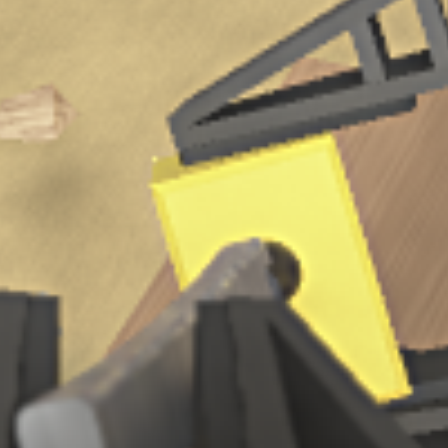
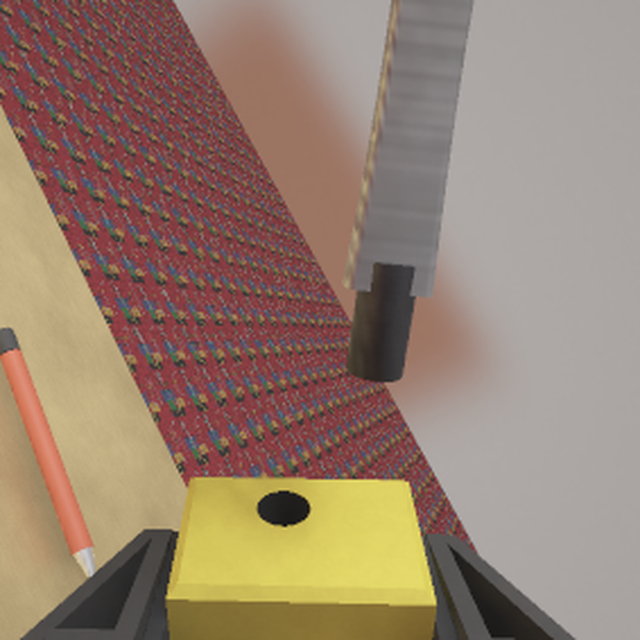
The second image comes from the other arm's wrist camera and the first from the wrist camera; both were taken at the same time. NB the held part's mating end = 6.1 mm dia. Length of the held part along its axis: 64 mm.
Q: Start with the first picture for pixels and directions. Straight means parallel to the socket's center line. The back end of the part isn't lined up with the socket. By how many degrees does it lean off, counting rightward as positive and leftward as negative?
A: -13°
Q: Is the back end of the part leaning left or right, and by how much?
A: Left, 13°
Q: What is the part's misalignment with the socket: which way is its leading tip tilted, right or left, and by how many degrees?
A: Right, 13 degrees
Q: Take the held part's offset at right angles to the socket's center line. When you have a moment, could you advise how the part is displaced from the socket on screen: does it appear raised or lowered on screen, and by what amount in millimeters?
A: Raised, 10.3 mm
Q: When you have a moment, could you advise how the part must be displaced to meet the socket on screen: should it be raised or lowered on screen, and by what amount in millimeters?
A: Lowered, 10.3 mm
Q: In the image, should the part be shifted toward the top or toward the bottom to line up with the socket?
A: Toward the bottom
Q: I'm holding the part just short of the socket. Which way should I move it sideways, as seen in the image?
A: Left.
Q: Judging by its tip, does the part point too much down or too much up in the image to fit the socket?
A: down
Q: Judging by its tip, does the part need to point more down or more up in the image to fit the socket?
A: up
